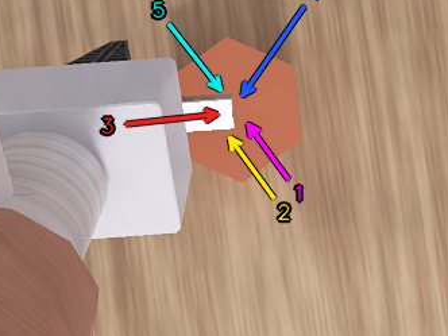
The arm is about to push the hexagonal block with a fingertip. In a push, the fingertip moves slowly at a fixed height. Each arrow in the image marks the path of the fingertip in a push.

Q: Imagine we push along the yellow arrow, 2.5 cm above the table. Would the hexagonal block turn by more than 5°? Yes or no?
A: Yes
